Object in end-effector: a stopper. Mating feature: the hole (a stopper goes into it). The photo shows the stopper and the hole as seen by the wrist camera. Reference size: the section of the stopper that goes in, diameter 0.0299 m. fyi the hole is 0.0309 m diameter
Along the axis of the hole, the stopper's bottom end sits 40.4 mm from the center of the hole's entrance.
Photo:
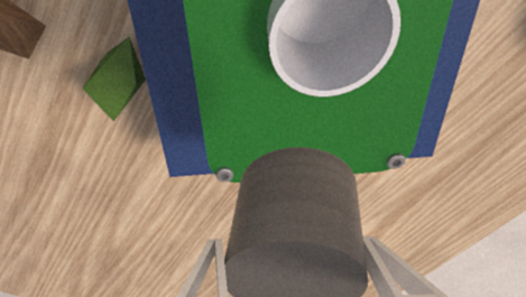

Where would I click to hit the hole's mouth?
[333, 39]
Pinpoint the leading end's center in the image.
[297, 189]
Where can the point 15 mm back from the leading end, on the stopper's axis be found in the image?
[295, 239]
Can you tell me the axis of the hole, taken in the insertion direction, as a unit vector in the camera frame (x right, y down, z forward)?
[-0.01, -0.80, 0.60]
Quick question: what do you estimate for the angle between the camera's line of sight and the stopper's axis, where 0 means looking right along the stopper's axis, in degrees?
49
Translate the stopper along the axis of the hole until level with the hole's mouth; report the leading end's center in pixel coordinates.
[283, 93]
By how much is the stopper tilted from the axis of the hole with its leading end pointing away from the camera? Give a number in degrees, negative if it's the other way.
-3
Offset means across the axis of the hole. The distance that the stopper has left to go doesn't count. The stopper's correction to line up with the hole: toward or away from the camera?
Toward
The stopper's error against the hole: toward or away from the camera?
Away
